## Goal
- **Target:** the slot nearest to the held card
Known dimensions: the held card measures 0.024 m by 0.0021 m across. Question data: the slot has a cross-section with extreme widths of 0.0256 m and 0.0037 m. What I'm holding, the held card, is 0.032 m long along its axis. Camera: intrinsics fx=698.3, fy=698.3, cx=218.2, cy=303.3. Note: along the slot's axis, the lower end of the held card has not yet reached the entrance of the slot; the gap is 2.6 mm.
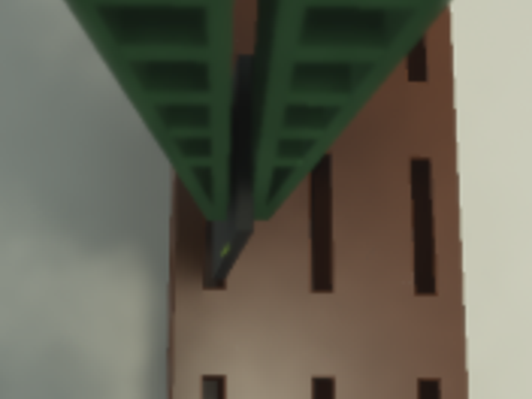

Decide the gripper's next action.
It's lined up and straight, so guide it straight in.
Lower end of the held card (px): [219, 211]
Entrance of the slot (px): [215, 216]
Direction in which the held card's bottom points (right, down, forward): [-0.10, 0.16, 0.98]
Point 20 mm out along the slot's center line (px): [228, 179]
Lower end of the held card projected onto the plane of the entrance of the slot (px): [218, 215]
